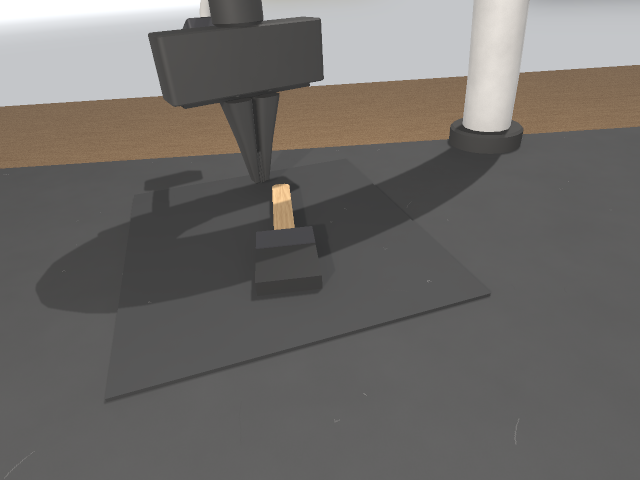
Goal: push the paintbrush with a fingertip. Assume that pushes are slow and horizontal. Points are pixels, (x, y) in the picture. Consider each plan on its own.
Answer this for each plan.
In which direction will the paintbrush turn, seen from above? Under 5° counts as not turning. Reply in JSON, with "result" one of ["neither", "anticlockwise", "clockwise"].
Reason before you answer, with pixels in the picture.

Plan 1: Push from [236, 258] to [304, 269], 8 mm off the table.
Center of mass: [285, 237]
Looking along the push, its line passes 41 mm right of the center of mass.
Pushing on the right turns it counterclockwise.
Answer: {"result": "anticlockwise"}

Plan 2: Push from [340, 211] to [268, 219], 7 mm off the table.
Center of mass: [285, 237]
Looking along the push, its line passes 35 mm right of the center of mass.
Pushing on the right turns it counterclockwise.
Answer: {"result": "anticlockwise"}

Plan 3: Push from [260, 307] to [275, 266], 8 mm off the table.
Center of mass: [285, 237]
Looking along the push, its line passes 1 mm right of the center of mass.
That leaves almost no lever to turn it.
Answer: {"result": "neither"}

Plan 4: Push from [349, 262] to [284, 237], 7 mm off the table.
Center of mass: [285, 237]
The line of the push goes through the center of mass.
The fingertip meets that side 45° from head-on, so it slides along it, and the force ends up left of the center of mass.
That turns it clockwise.
Answer: {"result": "clockwise"}

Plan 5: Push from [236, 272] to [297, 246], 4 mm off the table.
Center of mass: [285, 237]
Looking along the push, its line passes 16 mm right of the center of mass.
Pushing on the right turns it counterclockwise.
Answer: {"result": "anticlockwise"}

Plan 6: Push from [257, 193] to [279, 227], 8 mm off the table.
Center of mass: [285, 237]
The line of the push goes through the center of mass.
The fingertip meets that side 75° from head-on, so it slides along it, and the force ends up left of the center of mass.
That turns it clockwise.
Answer: {"result": "clockwise"}

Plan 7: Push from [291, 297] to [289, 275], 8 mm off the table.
Center of mass: [285, 237]
Looking along the push, its line passes 1 mm right of the center of mass.
That leaves almost no lever to turn it.
Answer: {"result": "neither"}

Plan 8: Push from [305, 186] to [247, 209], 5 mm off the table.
Center of mass: [285, 237]
Looking along the push, its line passes 72 mm right of the center of mass.
Pushing on the right turns it counterclockwise.
Answer: {"result": "anticlockwise"}
